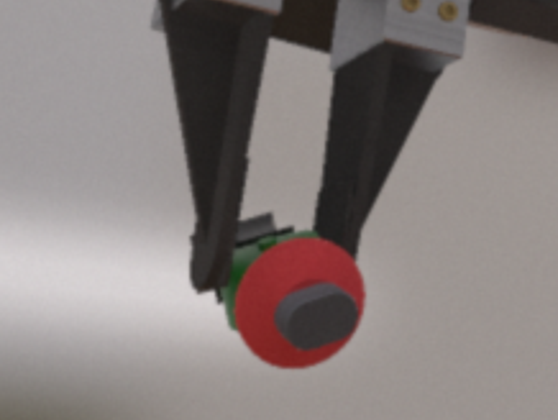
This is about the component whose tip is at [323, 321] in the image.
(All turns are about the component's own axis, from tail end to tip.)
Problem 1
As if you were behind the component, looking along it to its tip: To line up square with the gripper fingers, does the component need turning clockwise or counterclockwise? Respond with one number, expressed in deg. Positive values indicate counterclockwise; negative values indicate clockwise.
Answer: +26.3
